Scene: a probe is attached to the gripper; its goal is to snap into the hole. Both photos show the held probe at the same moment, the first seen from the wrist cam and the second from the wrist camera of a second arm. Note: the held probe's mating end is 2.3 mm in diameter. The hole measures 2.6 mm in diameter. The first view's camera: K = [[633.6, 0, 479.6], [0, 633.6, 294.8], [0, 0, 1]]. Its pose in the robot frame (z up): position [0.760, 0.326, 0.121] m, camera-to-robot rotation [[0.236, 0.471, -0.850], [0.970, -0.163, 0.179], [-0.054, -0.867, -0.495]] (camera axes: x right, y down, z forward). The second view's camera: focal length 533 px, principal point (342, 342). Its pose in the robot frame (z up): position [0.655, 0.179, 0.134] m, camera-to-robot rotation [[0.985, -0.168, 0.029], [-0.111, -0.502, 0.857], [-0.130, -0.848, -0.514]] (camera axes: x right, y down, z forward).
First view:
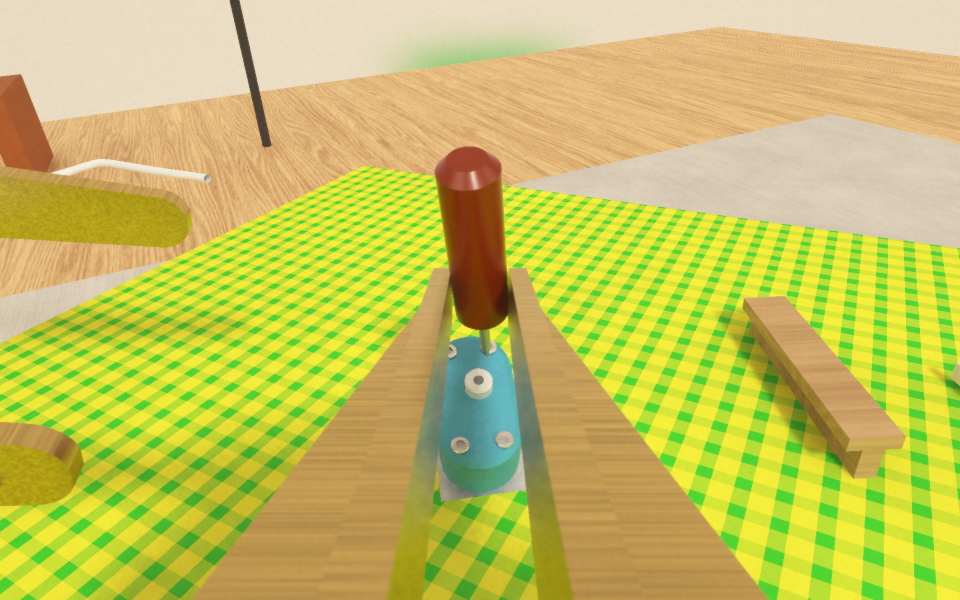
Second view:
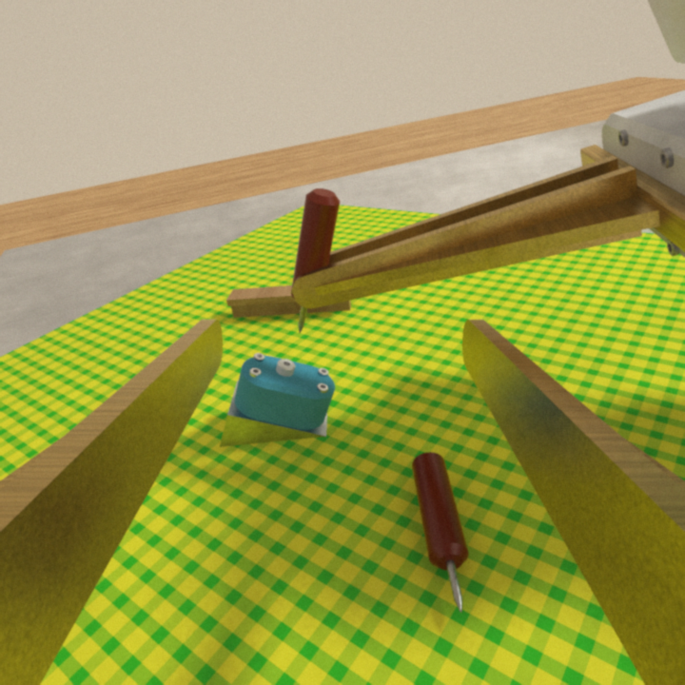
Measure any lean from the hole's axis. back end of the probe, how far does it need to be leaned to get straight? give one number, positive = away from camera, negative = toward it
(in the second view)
+4°
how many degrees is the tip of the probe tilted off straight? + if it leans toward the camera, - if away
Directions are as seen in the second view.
-4°
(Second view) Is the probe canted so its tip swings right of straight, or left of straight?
Right
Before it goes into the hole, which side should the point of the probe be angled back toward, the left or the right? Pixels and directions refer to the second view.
It should be angled back toward the left.
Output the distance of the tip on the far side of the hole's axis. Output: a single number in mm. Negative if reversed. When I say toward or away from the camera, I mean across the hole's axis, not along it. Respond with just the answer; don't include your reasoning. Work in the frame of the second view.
+1.7
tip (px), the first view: (486, 356)
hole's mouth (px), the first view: (478, 380)
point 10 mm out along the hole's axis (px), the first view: (478, 358)
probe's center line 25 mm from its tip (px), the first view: (479, 280)
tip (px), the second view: (299, 333)
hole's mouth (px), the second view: (286, 363)
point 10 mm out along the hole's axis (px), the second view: (292, 341)
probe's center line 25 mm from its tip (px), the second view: (310, 273)
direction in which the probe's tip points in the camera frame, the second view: [-0.19, 0.81, 0.56]
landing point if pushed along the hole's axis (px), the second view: (291, 362)
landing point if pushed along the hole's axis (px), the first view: (486, 385)
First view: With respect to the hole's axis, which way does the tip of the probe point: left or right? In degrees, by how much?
4° right
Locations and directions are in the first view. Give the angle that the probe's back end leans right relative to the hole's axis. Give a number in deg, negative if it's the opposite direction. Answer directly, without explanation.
-4
